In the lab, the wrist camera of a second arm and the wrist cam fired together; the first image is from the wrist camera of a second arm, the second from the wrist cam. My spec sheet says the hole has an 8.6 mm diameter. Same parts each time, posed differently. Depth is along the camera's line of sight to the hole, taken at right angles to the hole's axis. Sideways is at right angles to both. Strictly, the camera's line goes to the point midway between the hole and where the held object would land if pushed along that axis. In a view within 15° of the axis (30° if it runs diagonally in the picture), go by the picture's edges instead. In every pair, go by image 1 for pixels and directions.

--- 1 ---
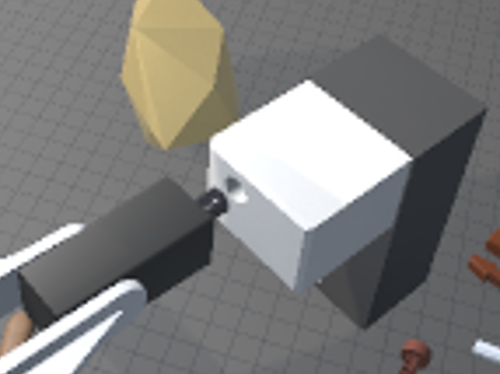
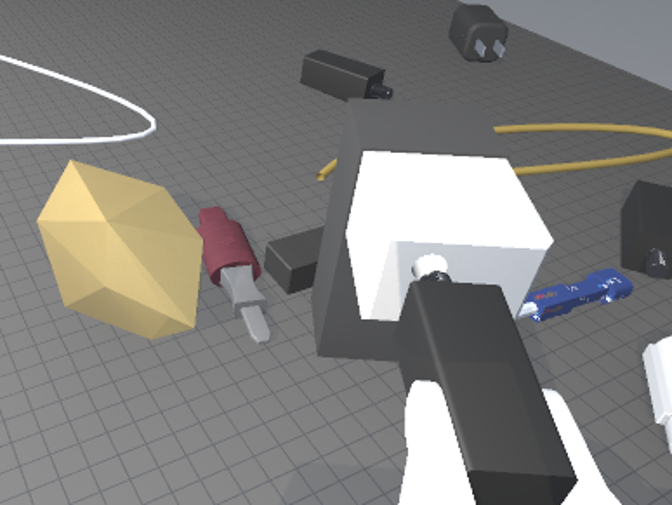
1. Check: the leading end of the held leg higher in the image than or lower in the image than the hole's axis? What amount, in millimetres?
0.0 mm

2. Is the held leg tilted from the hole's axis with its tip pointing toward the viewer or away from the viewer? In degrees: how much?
0°

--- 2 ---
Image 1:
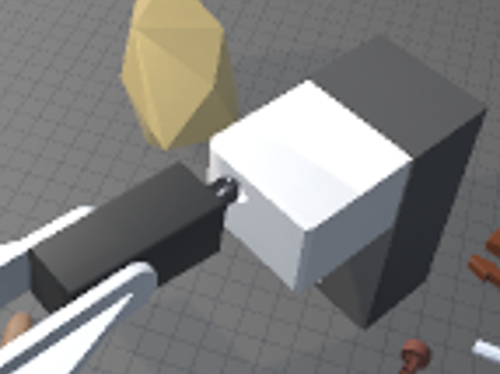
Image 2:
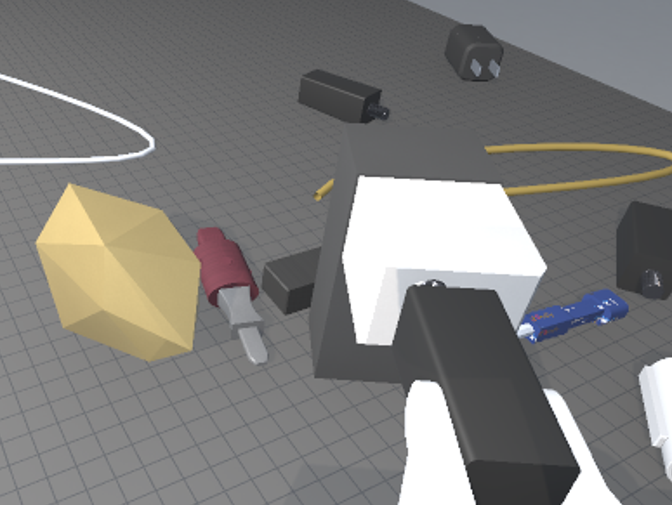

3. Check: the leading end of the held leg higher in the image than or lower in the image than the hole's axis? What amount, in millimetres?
Higher, 1.2 mm

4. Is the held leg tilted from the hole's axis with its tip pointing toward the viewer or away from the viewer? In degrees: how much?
Away, 3°

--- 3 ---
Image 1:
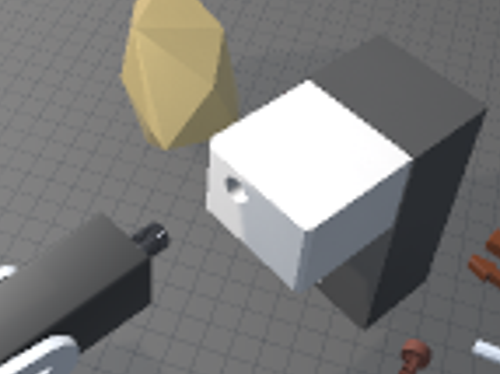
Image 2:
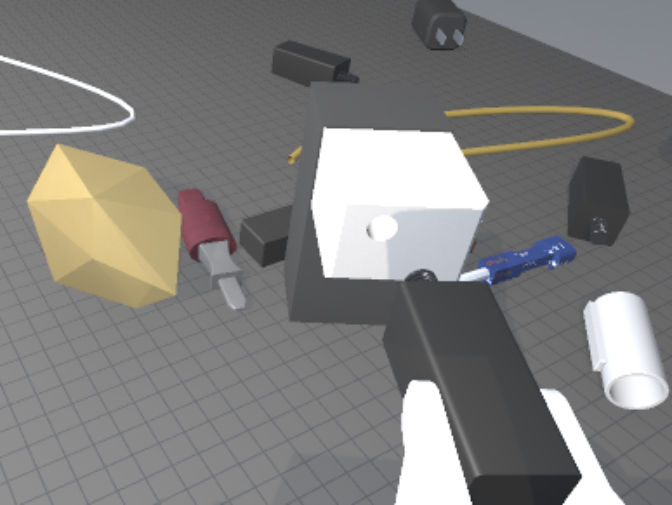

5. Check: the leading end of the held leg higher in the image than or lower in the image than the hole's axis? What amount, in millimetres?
Higher, 0.8 mm

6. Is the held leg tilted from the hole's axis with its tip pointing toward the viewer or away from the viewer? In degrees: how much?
Away, 1°

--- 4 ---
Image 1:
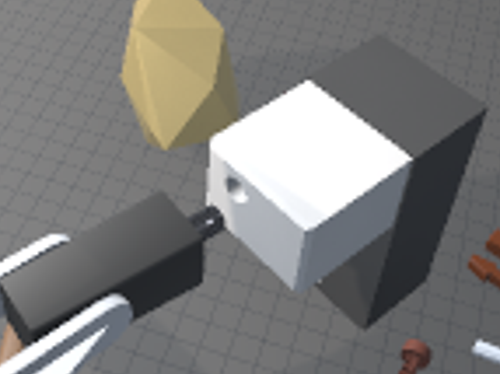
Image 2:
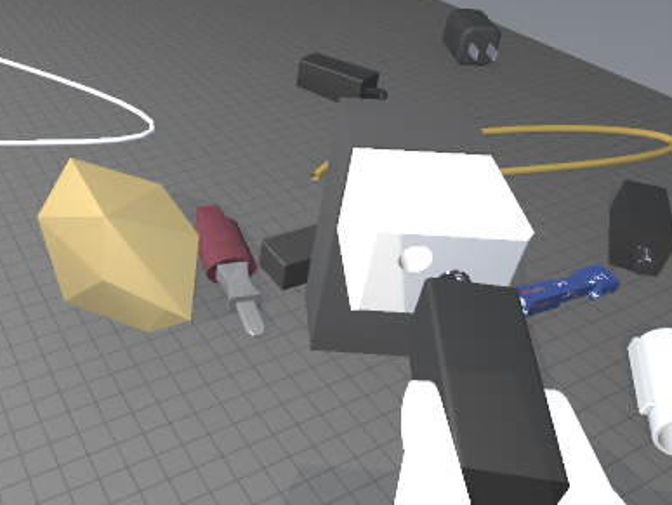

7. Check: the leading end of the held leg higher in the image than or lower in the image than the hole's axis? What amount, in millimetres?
Lower, 3.7 mm

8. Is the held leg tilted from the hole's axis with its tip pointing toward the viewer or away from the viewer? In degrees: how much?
Toward, 4°

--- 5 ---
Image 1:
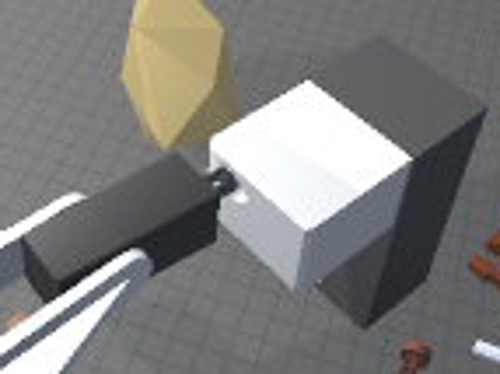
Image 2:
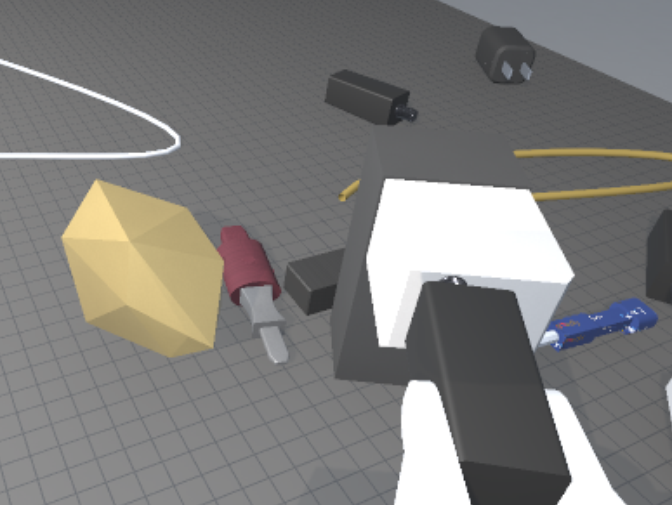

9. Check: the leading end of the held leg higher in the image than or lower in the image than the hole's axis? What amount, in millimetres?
Higher, 3.6 mm

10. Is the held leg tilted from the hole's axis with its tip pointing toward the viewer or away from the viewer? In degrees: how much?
Toward, 1°

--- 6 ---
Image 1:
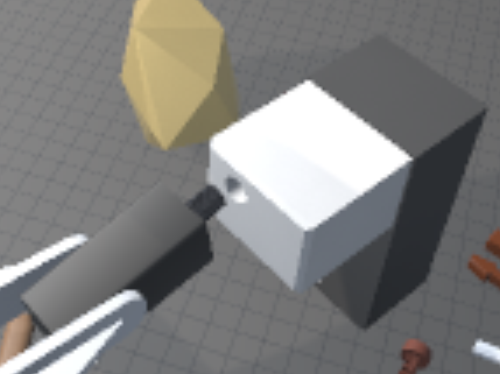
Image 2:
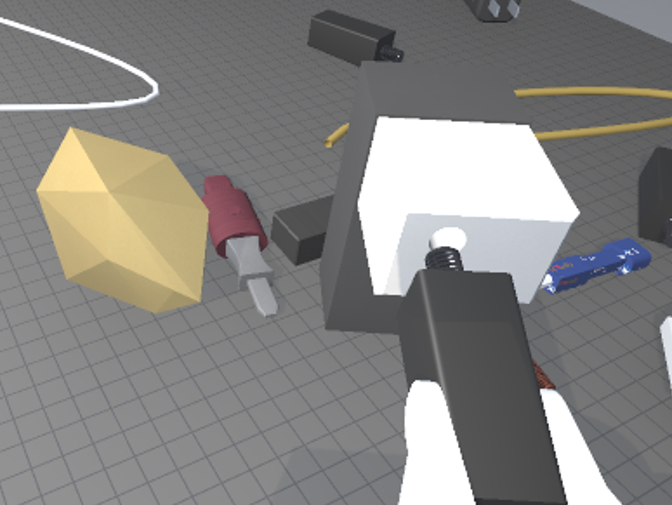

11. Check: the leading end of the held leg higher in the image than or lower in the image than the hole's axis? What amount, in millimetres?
Higher, 1.5 mm

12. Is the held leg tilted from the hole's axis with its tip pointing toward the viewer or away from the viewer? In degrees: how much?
Toward, 9°
